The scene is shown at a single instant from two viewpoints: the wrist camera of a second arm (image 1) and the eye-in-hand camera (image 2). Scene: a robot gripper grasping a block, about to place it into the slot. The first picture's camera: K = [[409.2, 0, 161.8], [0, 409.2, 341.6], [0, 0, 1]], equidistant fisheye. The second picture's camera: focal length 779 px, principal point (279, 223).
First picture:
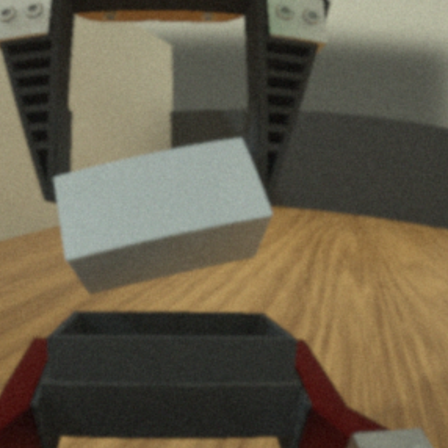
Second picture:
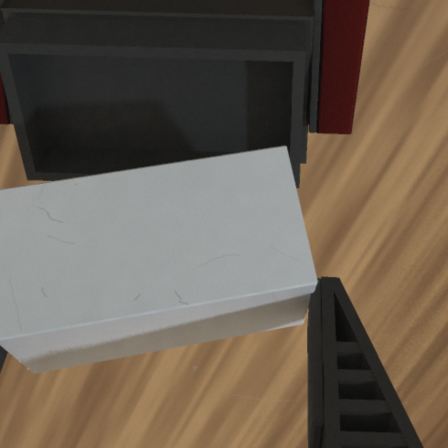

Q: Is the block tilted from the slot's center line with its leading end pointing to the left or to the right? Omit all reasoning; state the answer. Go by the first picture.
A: Right
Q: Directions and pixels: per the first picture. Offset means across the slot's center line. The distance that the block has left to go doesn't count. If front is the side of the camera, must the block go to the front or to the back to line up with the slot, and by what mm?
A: To the front, 6.2 mm.
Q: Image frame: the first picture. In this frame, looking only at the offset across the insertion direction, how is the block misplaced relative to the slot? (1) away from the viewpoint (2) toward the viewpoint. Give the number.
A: 1
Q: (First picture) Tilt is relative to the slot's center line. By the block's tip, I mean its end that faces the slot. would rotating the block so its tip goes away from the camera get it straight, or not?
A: yes
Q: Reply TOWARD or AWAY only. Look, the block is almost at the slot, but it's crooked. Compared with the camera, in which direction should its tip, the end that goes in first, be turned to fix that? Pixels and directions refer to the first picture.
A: AWAY
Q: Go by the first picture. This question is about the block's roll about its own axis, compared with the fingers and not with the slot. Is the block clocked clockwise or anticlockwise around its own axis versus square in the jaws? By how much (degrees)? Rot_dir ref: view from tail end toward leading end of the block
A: 3° clockwise
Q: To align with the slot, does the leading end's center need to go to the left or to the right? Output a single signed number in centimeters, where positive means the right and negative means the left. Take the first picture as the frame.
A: -0.01
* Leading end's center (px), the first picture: (172, 257)
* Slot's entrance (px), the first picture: (171, 322)
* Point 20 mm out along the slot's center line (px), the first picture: (172, 242)
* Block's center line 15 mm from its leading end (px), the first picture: (159, 209)
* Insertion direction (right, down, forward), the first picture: [-0.01, 0.97, 0.26]
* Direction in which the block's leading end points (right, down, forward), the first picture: [0.22, 0.95, -0.21]
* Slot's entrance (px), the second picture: (156, 120)
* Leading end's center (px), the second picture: (145, 198)
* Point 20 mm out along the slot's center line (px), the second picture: (140, 185)
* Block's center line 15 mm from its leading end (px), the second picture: (157, 276)
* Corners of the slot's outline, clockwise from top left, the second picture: (7, 53), (293, 61), (289, 179), (35, 172)
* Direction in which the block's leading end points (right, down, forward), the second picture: [-0.20, -0.91, 0.35]
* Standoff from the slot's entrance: 1.59 cm
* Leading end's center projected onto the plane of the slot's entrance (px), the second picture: (157, 146)
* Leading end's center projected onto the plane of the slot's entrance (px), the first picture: (171, 317)
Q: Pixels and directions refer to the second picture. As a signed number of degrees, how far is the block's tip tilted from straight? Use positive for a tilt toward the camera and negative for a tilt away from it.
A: +23°
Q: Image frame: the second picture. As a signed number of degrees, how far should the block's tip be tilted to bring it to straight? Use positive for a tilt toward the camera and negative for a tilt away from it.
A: -23°
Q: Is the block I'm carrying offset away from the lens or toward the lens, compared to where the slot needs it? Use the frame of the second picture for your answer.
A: It's offset away from the lens.
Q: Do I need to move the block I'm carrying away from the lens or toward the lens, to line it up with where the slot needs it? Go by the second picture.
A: I need to move it toward the lens.
